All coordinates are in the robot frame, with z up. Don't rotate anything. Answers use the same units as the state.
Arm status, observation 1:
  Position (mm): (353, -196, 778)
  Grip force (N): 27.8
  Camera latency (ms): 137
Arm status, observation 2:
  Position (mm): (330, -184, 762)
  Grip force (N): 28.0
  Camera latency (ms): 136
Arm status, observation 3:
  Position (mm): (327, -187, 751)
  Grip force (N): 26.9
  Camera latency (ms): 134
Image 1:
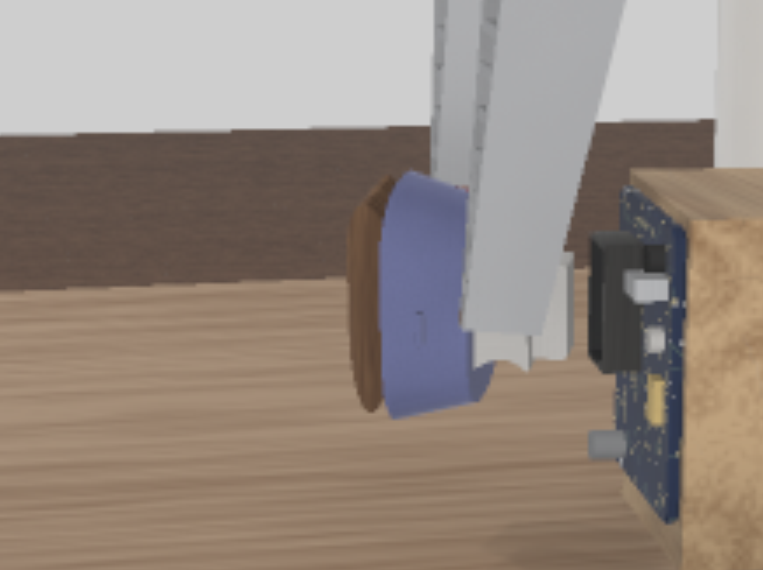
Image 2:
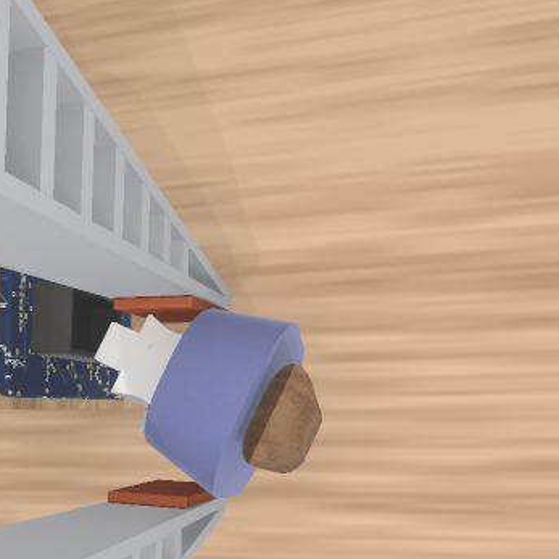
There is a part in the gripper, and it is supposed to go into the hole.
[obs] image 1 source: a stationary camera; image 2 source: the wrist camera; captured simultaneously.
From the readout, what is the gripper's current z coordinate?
751 mm
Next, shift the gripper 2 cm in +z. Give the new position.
(327, -187, 771)
